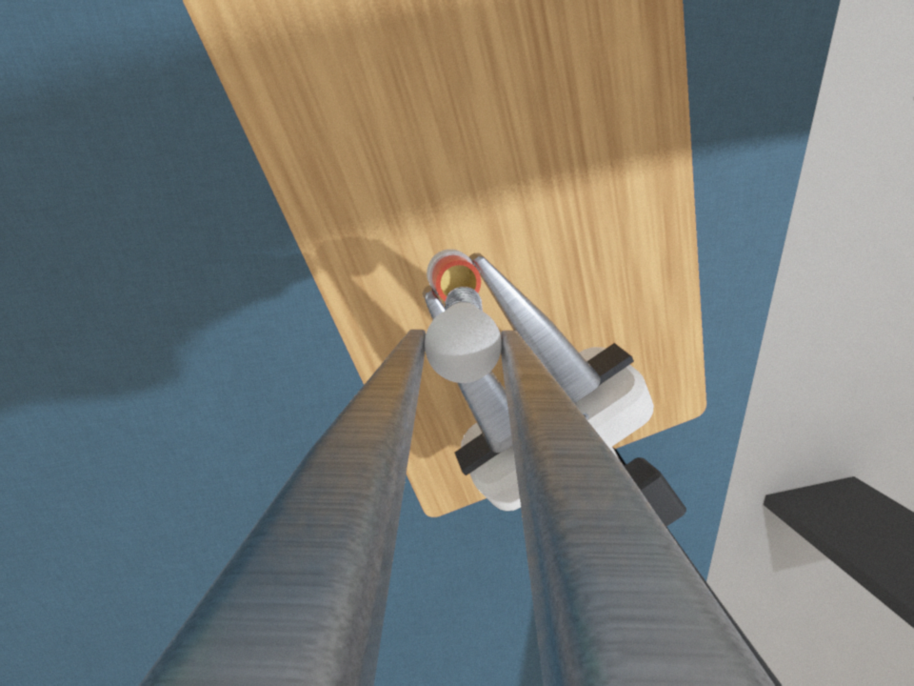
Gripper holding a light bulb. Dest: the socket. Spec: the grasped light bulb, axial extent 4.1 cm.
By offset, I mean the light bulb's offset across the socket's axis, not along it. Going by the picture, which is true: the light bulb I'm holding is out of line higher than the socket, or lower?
lower

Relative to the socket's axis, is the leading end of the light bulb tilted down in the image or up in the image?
up

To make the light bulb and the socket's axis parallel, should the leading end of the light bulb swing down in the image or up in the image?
down

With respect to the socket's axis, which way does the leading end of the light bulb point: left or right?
right

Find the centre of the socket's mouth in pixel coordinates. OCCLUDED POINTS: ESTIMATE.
(458, 283)

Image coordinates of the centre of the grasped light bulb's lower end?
(463, 302)

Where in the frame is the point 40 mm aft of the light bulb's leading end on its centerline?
(462, 364)

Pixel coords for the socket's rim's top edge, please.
(458, 265)

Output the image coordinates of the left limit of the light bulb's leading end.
(445, 302)

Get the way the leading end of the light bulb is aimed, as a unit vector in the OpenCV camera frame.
[0.02, -0.53, 0.85]

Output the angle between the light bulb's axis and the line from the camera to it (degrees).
26.2°

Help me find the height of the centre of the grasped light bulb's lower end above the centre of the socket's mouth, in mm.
19.2 mm

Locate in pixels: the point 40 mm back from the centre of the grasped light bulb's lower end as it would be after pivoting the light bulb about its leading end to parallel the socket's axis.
(490, 339)

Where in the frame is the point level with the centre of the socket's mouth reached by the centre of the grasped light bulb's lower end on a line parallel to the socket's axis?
(454, 291)
